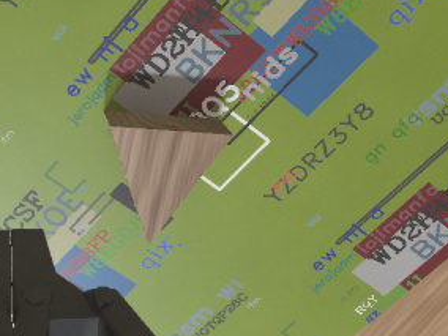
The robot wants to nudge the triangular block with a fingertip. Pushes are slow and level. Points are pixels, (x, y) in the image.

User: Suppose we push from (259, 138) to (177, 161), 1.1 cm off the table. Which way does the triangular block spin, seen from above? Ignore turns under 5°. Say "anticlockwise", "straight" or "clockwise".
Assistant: anticlockwise
